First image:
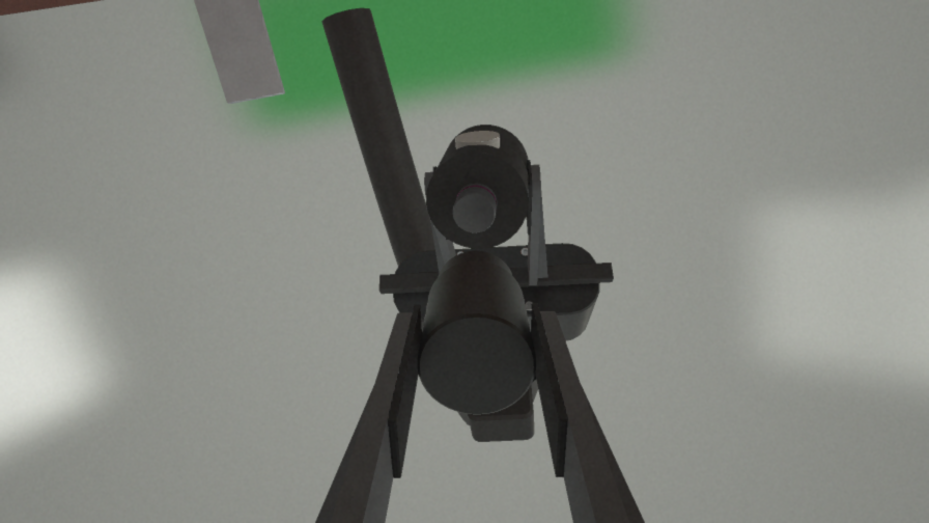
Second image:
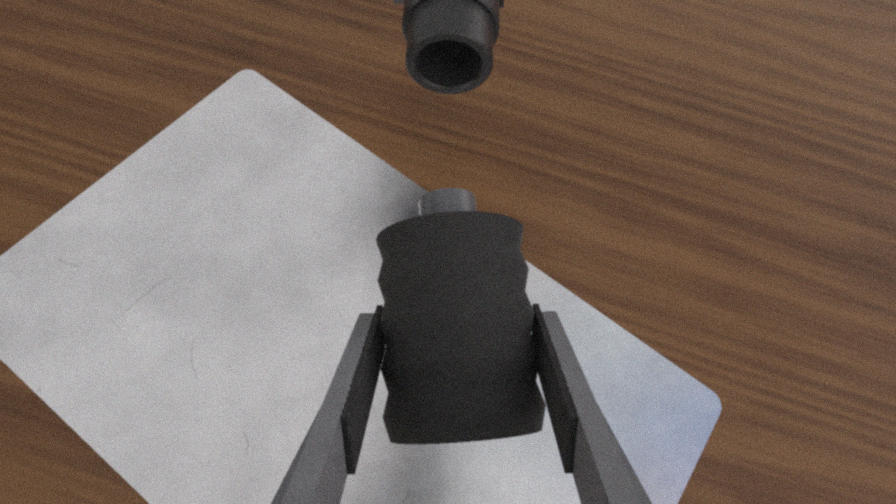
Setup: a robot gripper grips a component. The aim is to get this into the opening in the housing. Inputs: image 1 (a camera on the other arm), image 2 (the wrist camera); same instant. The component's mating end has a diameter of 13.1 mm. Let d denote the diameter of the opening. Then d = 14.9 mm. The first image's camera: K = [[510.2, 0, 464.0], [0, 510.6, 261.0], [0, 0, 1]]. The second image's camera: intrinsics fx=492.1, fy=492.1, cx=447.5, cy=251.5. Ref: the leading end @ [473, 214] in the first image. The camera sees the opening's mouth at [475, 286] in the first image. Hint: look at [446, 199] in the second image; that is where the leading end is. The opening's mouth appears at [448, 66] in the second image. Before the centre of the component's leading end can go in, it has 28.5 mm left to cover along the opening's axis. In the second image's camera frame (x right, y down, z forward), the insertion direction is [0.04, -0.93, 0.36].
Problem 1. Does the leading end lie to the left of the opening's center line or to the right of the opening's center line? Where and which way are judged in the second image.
right
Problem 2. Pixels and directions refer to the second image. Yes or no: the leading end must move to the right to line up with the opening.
no
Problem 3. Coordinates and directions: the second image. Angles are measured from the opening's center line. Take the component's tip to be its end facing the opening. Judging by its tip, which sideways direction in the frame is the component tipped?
Left
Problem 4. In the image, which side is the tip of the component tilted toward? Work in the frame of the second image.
Left
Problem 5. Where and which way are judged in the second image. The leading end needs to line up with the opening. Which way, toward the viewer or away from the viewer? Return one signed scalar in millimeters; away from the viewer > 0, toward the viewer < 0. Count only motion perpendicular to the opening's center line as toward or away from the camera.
-11
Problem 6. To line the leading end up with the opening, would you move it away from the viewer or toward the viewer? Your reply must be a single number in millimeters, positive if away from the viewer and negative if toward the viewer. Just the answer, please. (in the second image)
-11
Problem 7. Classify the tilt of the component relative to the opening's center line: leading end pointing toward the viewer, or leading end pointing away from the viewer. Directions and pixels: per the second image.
toward
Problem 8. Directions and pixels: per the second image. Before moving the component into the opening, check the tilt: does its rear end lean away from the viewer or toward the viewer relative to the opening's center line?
away
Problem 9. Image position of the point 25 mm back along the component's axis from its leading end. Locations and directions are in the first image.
[480, 186]
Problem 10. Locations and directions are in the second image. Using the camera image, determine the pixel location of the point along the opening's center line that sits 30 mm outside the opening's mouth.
[443, 181]
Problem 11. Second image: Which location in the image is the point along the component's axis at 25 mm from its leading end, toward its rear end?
[455, 306]
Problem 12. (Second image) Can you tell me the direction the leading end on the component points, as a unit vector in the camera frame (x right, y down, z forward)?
[-0.08, -0.96, 0.28]
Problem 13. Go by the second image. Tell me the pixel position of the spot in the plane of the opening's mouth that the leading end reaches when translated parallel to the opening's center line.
[451, 97]
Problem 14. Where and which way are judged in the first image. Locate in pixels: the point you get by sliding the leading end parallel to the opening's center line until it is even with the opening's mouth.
[473, 247]
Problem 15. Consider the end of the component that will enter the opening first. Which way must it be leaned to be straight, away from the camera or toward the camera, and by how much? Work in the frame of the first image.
Toward the camera, 5.6°
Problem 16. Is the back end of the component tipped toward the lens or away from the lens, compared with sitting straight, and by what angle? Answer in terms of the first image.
Toward the lens, 5.6°
